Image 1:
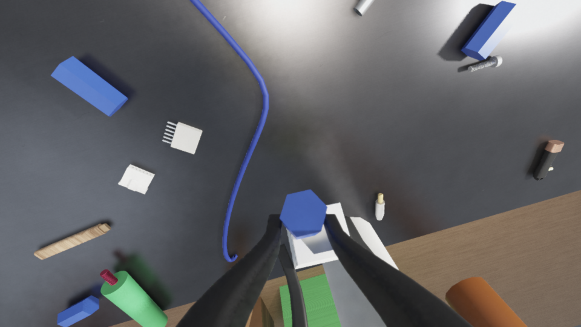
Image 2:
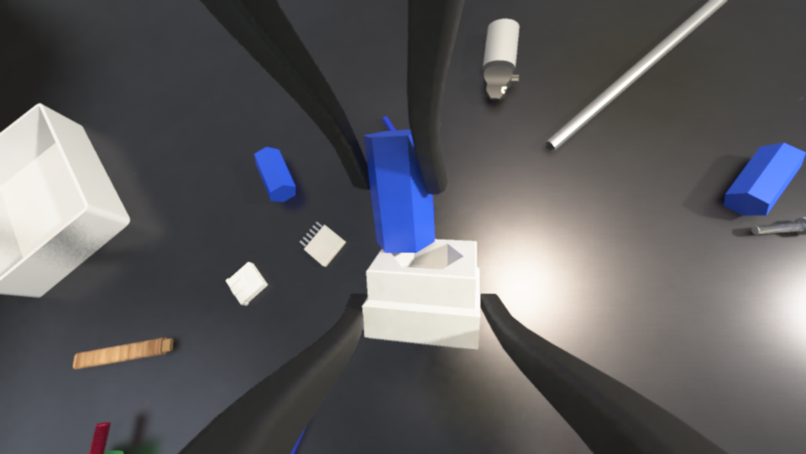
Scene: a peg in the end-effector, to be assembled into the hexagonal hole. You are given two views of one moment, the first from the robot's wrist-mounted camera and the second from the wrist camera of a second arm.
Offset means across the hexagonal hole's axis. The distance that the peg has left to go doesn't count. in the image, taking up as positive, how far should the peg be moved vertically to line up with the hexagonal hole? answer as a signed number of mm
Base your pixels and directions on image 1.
-6.0 mm
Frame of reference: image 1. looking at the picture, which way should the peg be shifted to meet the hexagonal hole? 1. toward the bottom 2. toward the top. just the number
1
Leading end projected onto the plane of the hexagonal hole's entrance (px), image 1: [302, 221]
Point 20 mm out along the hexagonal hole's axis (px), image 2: [426, 194]
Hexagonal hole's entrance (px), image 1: [319, 232]
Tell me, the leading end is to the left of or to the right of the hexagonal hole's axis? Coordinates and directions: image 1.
Left
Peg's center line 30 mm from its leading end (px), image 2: [397, 156]
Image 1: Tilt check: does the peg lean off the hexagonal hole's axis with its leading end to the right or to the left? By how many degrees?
Right, 2°
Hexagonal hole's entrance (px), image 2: [426, 254]
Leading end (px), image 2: [405, 241]
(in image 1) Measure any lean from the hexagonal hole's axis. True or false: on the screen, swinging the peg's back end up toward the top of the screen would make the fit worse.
False
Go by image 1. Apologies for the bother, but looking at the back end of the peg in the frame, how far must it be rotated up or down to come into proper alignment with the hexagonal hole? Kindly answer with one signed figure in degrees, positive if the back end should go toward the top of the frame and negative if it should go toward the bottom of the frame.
+4°
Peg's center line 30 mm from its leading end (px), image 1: [303, 214]
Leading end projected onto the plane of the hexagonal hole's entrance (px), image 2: [405, 244]
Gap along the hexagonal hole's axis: 0.9 mm
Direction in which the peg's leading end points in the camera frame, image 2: [0.09, 0.93, 0.36]
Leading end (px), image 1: [302, 221]
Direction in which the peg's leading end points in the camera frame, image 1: [0.03, 0.33, 0.94]
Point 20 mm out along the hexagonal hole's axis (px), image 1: [324, 227]
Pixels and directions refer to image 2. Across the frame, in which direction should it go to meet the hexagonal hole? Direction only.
right
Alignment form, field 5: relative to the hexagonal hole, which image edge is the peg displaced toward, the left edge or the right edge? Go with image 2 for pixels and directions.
Left edge
